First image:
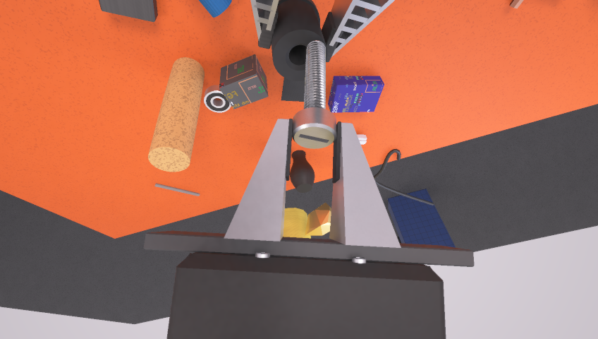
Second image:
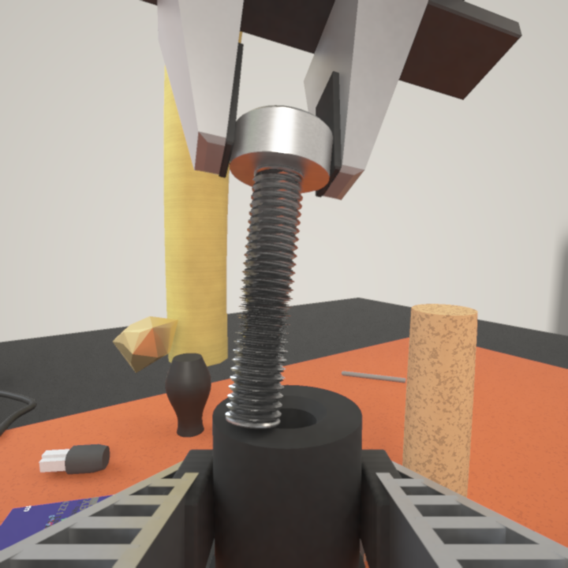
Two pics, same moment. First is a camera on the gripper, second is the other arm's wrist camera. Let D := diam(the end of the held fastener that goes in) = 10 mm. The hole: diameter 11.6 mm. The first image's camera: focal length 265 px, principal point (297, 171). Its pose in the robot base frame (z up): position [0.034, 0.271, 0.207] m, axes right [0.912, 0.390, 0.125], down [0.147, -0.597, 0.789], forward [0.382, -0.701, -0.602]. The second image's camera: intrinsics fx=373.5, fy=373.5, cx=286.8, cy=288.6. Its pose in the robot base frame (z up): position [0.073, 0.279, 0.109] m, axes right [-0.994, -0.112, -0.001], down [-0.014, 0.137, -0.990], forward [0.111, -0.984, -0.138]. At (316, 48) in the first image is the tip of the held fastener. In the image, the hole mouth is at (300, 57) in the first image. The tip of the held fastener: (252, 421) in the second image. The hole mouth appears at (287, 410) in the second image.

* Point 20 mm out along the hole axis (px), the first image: (304, 81)
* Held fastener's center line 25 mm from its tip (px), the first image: (315, 85)
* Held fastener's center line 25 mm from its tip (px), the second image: (267, 282)
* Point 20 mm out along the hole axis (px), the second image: (287, 310)
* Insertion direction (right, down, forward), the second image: [0.00, 1.00, 0.09]
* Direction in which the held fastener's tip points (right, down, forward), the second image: [-0.10, 0.99, -0.11]
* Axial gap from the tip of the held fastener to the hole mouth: 1 mm
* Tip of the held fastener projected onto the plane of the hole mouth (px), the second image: (252, 427)
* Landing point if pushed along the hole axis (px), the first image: (315, 47)
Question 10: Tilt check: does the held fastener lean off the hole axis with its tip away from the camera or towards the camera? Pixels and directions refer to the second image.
Towards
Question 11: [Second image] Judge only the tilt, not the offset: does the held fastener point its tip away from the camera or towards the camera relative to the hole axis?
Towards
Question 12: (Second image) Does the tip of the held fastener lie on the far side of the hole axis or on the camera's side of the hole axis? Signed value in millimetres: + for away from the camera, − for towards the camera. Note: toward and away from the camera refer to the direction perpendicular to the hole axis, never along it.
-7
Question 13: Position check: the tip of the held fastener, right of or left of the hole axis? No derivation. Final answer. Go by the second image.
Left
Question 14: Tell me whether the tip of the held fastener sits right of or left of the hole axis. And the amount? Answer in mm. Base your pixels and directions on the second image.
6 mm left
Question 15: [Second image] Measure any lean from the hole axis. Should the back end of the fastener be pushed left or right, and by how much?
Left, 6°
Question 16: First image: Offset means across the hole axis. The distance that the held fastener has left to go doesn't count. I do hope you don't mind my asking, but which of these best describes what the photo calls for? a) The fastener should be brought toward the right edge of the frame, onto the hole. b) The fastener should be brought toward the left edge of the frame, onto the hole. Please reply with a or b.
b
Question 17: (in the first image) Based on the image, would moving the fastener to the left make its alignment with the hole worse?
No
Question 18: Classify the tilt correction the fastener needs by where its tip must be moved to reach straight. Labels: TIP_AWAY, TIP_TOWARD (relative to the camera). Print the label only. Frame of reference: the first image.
TIP_AWAY
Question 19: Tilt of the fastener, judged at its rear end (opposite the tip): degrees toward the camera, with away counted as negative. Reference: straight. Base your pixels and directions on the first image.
-7°
